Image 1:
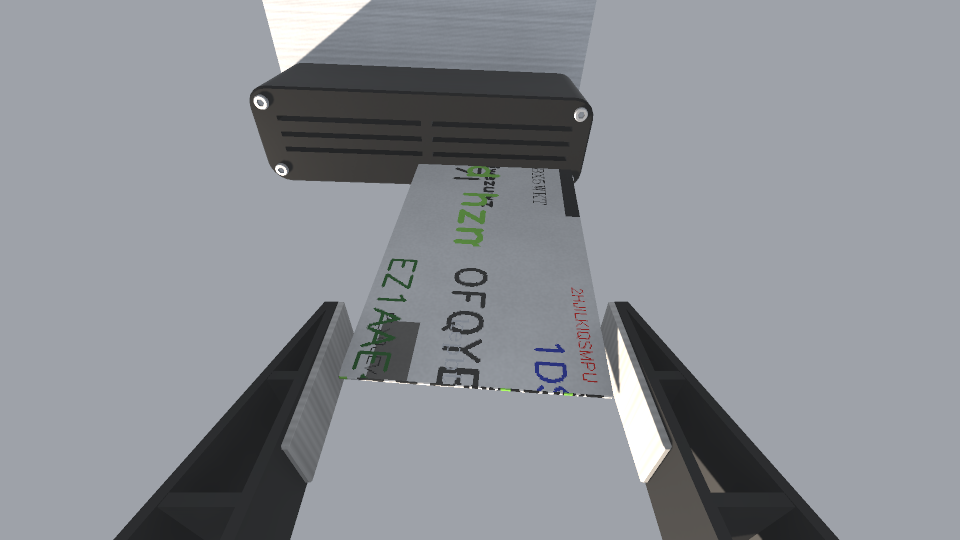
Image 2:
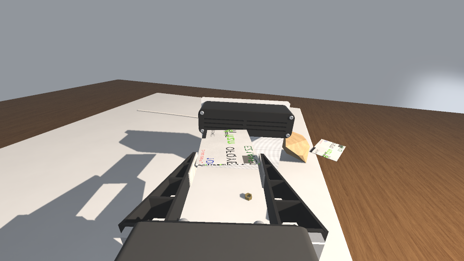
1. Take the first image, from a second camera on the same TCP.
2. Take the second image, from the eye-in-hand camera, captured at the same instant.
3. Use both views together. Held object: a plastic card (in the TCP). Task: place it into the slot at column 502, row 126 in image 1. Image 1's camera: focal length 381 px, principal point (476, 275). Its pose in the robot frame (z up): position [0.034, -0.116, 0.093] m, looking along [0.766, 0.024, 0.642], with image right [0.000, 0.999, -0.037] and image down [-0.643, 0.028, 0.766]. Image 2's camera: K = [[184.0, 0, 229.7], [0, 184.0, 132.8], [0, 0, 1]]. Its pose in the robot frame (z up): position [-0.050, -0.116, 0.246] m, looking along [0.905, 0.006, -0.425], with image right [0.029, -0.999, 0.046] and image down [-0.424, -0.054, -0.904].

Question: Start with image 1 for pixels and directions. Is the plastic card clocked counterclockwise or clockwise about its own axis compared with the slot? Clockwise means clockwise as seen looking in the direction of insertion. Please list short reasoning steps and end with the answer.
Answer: Across its tip, its midline runs from (422, 164) to (566, 170)
Matched to the slot, that would run from (422, 162) to (566, 172)
So it's rolled about 2° counterclockwise
So: counterclockwise
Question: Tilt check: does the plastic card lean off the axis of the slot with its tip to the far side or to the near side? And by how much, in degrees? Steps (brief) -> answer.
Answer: If it were straight, the plastic card would be seen about 24° from end-on
It's seen about 29° from end-on
Its back end leans 29 - 24 = 5° to the far side, so its tip points to the near side
So: near side, 5°
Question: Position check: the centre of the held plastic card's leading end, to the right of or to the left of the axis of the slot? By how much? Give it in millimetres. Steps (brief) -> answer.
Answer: Tip at (494, 167), slot at (502, 126)
Gap along the axis ≈ 22.4 mm
Pushed straight in, it lands at (492, 143)
Its miss has a component of 12.4 px left
Scale that way ≈ 2.55 px/mm
Offset = 12.4 / 2.55 = 4.9 mm
So: left, 4.9 mm
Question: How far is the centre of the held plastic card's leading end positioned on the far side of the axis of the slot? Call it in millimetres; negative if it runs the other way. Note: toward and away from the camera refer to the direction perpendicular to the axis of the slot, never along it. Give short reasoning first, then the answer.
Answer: Image 1: tip at (494, 167), slot at (502, 126)
Image 2: tip at (225, 130), slot at (223, 127)
Let g be the gap along the axis, d the offset away from image 1's camera, and s the offset to the right in image 1
s ≈ -4.9 mm
In image 1 it looks 12.9 mm out along the axis: 0.32 g + 0.94 d + 0.04 s = 12.9
In image 2 it looks 2.4 mm out along the axis: 0.4 g - 0.87 d + 0.27 s = 2.4
Solving: g = 22.8 mm, d = 6.2 mm
So: 6.2
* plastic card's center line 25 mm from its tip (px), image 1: (490, 208)
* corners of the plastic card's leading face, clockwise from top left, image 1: (422, 163), (567, 169), (566, 171), (422, 166)
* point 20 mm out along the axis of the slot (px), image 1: (505, 146)
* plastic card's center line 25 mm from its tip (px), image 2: (225, 137)
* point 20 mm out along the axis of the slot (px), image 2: (222, 134)
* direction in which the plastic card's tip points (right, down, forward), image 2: [-0.05, -0.35, 0.94]
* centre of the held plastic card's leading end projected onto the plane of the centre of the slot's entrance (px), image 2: (226, 123)
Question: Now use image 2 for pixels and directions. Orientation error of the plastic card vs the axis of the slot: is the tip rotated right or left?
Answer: left
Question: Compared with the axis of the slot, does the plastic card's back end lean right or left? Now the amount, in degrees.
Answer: right, 4°
